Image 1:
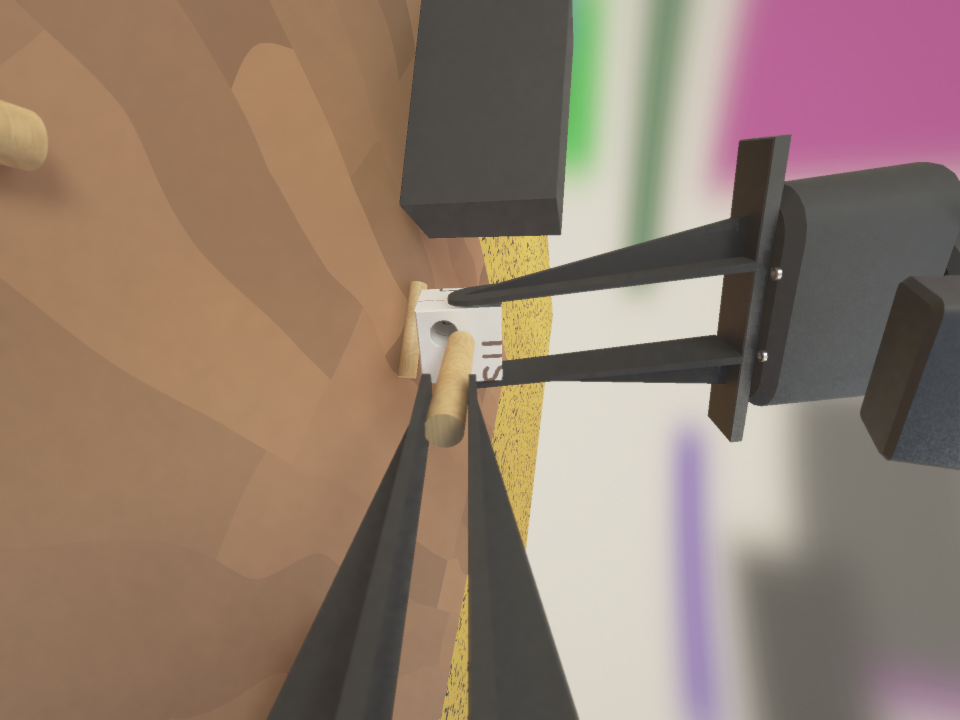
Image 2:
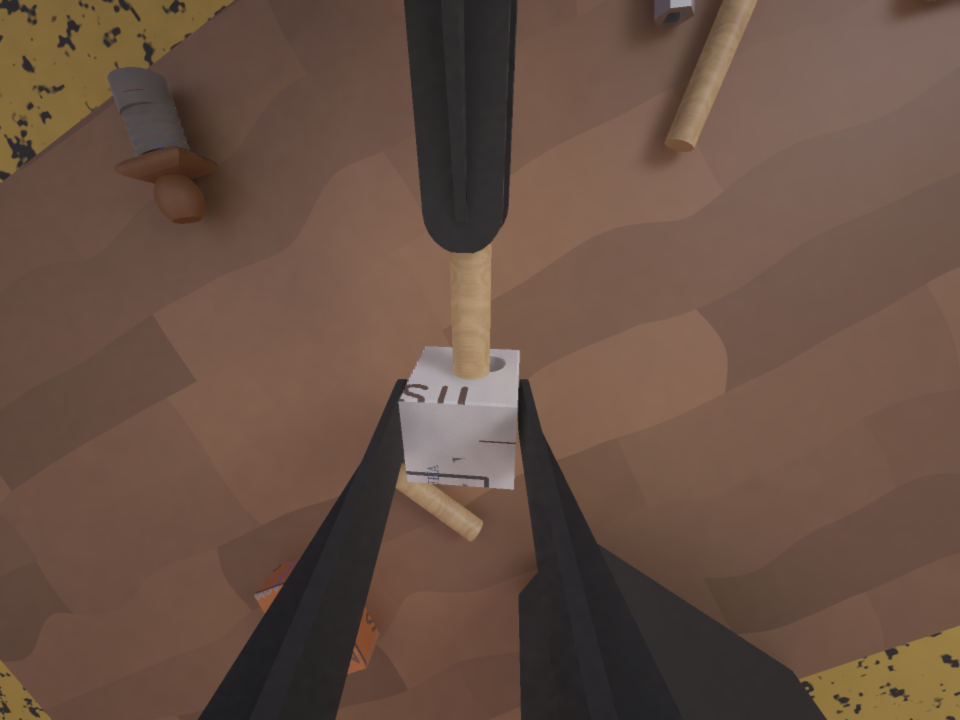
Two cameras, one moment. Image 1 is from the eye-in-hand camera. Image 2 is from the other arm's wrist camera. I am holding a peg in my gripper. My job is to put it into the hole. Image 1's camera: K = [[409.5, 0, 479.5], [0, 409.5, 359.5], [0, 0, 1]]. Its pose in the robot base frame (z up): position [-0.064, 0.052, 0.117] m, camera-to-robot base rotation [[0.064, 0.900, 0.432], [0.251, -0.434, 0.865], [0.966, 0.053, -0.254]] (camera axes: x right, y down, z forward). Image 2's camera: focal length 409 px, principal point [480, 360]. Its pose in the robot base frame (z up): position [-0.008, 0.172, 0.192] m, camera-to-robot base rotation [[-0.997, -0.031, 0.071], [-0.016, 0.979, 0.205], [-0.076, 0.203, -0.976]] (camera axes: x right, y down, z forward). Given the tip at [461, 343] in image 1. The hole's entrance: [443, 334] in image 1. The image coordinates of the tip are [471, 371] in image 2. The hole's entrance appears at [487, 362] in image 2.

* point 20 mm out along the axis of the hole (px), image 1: [441, 354]
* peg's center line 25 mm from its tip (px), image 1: [455, 370]
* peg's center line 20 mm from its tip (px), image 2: [470, 310]
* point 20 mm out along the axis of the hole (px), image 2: [487, 306]
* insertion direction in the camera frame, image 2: [0.01, 0.88, 0.47]
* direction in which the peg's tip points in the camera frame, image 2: [0.00, 0.91, 0.41]
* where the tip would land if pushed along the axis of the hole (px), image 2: [471, 372]
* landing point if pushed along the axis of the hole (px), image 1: [461, 343]
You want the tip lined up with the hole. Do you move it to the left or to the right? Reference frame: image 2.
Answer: right
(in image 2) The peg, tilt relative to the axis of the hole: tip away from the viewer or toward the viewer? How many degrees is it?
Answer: 4° toward
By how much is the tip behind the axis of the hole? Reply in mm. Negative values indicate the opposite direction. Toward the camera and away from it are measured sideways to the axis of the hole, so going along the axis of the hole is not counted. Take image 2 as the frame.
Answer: -7
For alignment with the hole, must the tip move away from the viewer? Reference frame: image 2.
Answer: yes
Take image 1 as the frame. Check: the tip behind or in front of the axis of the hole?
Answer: behind
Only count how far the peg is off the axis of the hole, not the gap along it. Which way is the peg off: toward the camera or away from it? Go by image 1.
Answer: Away from the camera, 3 mm.
